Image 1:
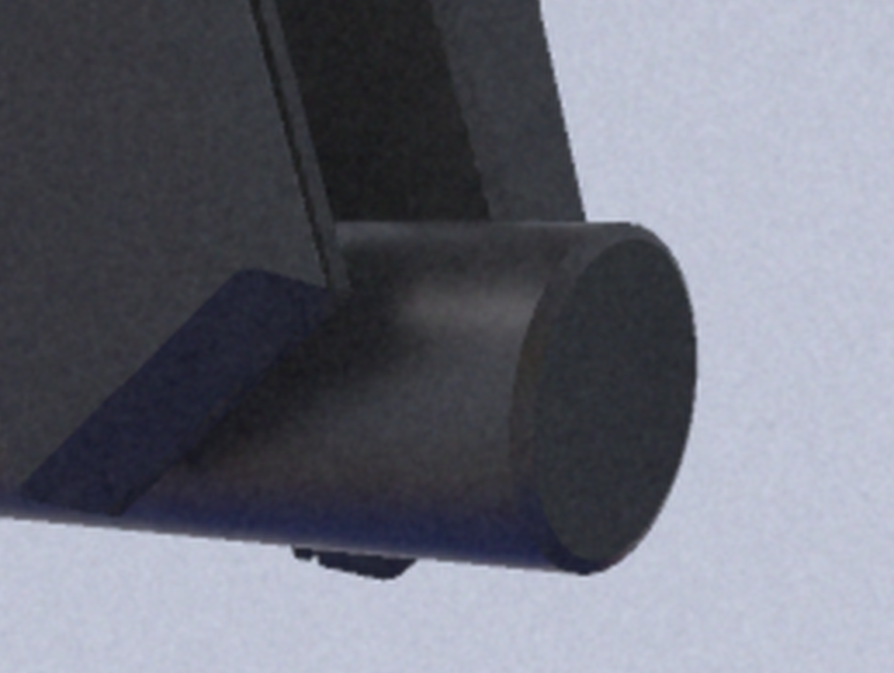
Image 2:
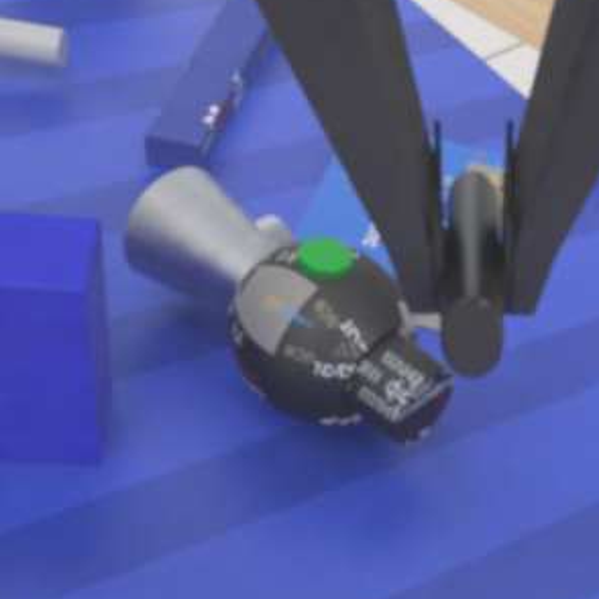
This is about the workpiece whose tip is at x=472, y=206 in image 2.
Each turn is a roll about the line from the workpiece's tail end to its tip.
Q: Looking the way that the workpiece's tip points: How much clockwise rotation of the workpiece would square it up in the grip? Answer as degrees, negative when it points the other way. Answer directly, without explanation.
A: 1
